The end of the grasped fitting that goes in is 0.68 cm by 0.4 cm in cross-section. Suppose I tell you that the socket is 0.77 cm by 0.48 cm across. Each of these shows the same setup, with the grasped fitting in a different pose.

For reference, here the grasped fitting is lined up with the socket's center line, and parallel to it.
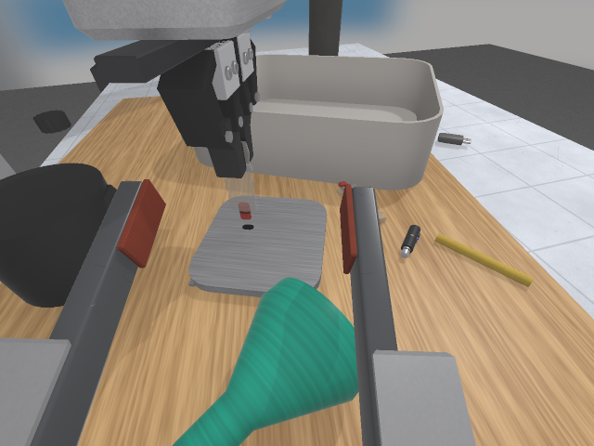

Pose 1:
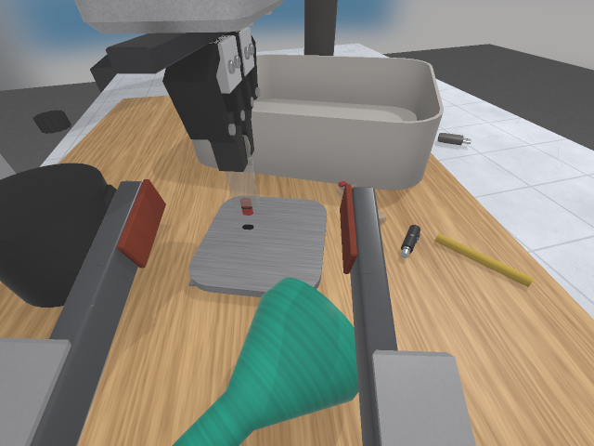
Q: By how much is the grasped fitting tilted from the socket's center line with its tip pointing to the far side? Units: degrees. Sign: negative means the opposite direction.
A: -2.3

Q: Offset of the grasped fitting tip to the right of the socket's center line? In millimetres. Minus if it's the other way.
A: 2

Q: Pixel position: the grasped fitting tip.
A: (248, 213)

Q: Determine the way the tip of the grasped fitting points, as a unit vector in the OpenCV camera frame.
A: [0.05, 0.77, 0.64]

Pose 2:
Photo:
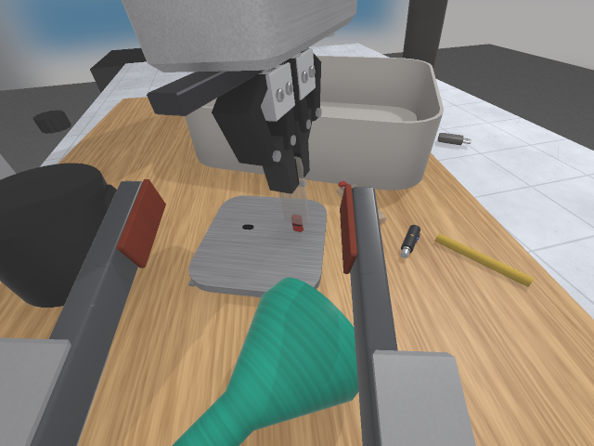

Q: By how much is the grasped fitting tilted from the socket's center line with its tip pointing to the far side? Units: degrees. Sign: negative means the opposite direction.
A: -1.7

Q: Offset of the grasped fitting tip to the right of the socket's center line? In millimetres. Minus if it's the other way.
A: 32

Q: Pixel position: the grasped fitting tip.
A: (298, 229)

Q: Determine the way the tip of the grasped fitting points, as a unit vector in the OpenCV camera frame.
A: [0.12, 0.75, 0.65]

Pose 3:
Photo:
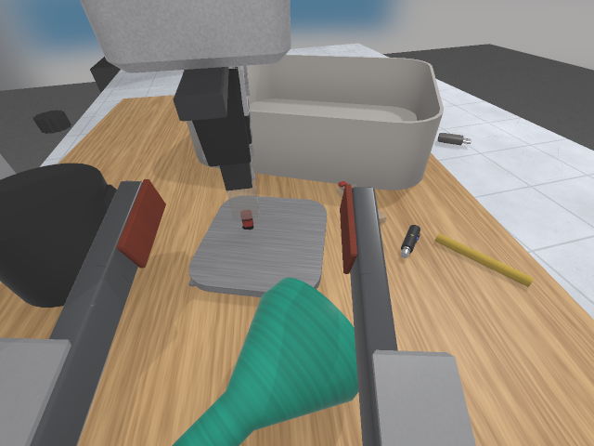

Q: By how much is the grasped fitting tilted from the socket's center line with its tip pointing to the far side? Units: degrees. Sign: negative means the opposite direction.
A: 3.0

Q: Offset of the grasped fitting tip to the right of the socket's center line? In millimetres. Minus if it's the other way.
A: 0

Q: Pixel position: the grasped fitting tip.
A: (248, 224)

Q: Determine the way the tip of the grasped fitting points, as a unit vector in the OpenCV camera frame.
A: [0.02, 0.71, 0.71]

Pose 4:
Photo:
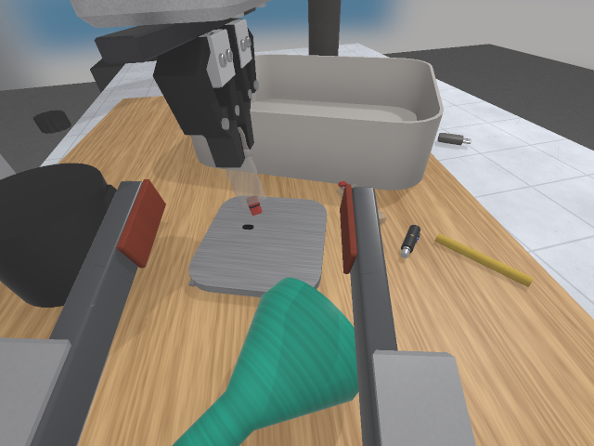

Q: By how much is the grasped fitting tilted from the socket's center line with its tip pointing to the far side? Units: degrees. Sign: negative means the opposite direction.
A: -14.6

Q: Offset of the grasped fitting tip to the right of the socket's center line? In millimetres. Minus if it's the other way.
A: 7

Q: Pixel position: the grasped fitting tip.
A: (257, 213)

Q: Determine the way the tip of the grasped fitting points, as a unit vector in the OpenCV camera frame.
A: [0.25, 0.84, 0.48]

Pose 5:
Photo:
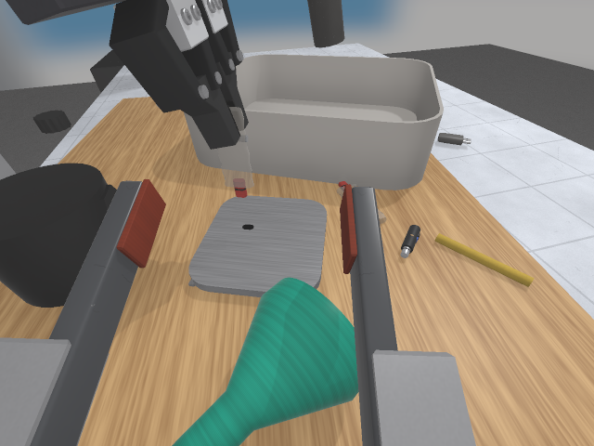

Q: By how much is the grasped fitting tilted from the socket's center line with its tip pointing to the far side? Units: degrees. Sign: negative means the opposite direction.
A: 0.1

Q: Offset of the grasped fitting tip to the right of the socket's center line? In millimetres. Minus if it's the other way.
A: 0

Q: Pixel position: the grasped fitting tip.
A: (241, 195)

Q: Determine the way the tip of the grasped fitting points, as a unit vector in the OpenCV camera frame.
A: [0.03, 0.74, 0.67]

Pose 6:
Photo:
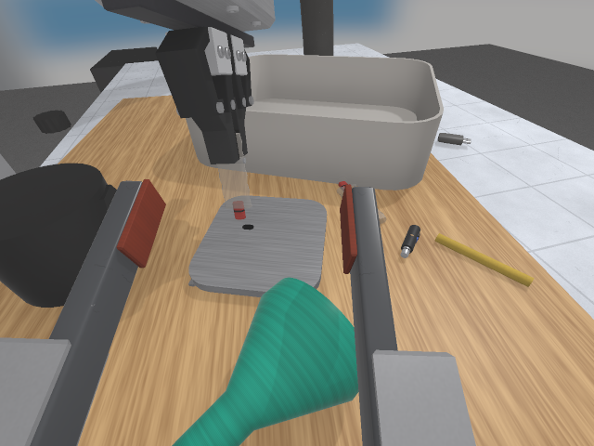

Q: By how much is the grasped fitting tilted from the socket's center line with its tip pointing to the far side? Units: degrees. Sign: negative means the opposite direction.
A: -15.7

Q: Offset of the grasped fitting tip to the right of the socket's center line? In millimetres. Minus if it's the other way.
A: -3

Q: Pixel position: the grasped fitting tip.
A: (240, 218)

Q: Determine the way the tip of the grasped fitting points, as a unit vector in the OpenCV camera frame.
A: [0.07, 0.89, 0.44]

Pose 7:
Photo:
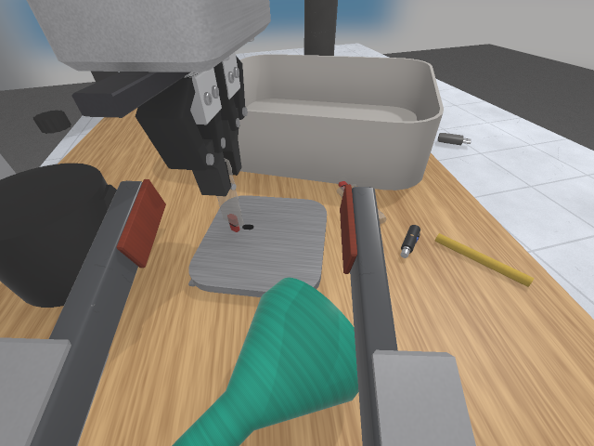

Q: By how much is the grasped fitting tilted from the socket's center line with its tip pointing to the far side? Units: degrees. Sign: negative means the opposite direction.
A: -0.4

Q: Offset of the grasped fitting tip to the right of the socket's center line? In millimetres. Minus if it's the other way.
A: -8

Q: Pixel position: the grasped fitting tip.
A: (235, 229)

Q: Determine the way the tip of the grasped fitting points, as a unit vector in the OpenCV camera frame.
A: [0.04, 0.74, 0.67]
